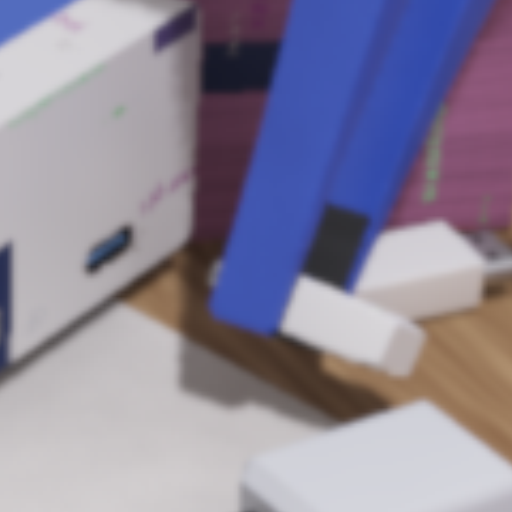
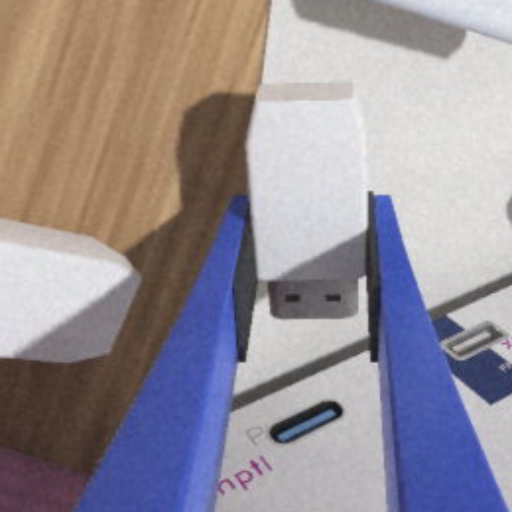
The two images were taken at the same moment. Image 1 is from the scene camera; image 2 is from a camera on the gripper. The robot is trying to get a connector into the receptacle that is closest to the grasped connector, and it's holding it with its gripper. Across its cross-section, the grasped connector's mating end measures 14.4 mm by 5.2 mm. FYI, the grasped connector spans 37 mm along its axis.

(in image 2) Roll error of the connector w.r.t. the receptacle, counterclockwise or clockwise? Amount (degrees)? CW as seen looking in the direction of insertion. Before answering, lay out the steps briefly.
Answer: Across its tip, its midline runs from (269, 311) to (358, 310)
Matched to the receptacle, that would run from (275, 326) to (350, 296)
So it's rolled about 34° clockwise
Answer: Clockwise, 34°
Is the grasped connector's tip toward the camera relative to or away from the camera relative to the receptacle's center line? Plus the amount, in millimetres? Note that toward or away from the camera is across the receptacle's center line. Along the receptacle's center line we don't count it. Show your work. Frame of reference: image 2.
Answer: Image 2: tip at (314, 310), receptacle at (306, 421)
Image 1: tip at (228, 277), receptacle at (109, 249)
Let g be the gap along the axis, d the offset away from image 2's camera, and s the offset to the right in image 2
s ≈ 1.8 mm
In image 2 it looks 17.2 mm out along the axis: 0.72 g + 0.69 d - 0.01 s = 17.2
In image 1 it looks -2.7 mm across the axis (down is positive): 1.0 d + 0.06 s = -2.7
Solving: g = 26.6 mm, d = -2.8 mm
Answer: Toward, 2.8 mm
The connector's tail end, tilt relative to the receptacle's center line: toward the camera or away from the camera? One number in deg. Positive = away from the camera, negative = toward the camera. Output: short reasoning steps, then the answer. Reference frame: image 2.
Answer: If it were straight, the connector would be seen about 54° from end-on
It's seen about 56° from end-on
Its tail end leans 56 - 54 = 2° away from the camera, so its tip points toward the camera
Answer: 2
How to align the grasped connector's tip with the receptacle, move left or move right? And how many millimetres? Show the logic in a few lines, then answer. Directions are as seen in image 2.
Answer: Tip at (314, 310), receptacle at (306, 421)
Gap along the axis ≈ 26.4 mm
Pushed straight in, it lands at (317, 432)
Its miss has a component of 10.2 px right
Scale that way ≈ 5.6 px/mm
Offset = 10.2 / 5.6 = 1.8 mm
Answer: Left, 1.8 mm
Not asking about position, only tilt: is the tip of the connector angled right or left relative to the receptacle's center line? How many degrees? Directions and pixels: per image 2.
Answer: Right, 1°
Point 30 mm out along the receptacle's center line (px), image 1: (243, 298)
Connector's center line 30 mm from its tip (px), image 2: (307, 138)
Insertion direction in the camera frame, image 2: [0.01, 0.88, 0.47]
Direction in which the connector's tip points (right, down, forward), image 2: [0.02, 0.90, 0.43]
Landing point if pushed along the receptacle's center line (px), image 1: (109, 234)
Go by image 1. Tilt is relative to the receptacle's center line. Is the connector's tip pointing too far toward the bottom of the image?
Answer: No
